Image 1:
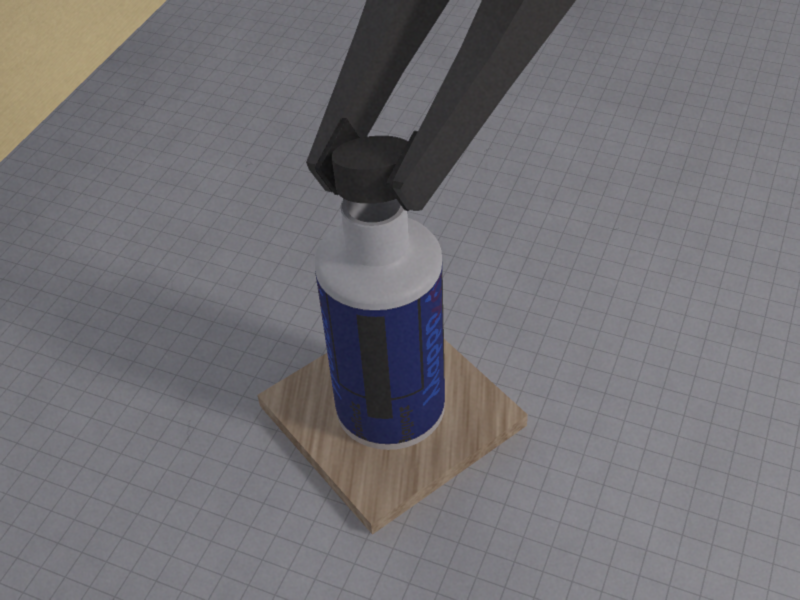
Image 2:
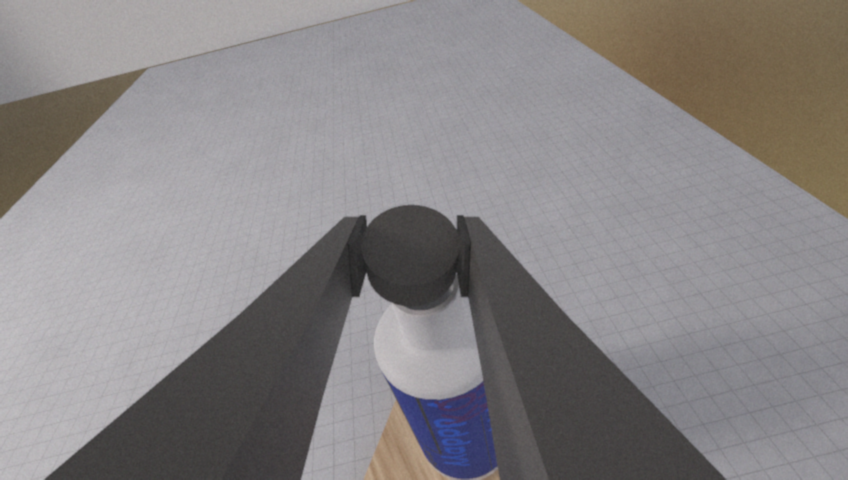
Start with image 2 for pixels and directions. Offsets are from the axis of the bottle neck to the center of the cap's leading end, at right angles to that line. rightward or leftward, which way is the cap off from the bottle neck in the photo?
leftward

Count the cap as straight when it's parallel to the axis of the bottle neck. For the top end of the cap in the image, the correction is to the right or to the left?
left

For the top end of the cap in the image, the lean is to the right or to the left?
right

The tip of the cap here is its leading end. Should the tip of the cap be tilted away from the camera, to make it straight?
No

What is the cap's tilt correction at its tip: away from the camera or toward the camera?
The tip needs 13.3° toward the camera.

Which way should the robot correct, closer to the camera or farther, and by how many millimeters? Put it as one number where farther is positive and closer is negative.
-0.8 mm

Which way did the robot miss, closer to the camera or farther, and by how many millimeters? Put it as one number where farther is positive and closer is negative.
+0.8 mm

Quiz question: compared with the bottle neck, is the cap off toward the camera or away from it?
Away from it
